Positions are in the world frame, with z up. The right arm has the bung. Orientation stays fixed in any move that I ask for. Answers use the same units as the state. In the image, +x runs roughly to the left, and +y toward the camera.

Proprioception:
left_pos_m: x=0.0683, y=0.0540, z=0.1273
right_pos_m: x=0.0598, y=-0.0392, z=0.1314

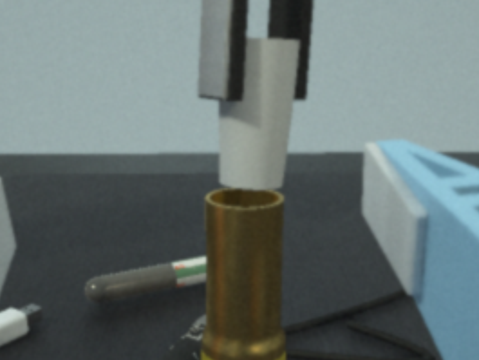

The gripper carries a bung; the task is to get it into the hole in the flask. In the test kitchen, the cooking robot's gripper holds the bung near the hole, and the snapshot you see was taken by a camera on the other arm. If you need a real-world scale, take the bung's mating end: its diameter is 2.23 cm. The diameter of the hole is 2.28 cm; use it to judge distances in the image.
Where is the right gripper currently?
x=0.0598, y=-0.0392, z=0.1314
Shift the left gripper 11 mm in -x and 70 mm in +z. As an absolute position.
x=0.0573, y=0.0540, z=0.1973
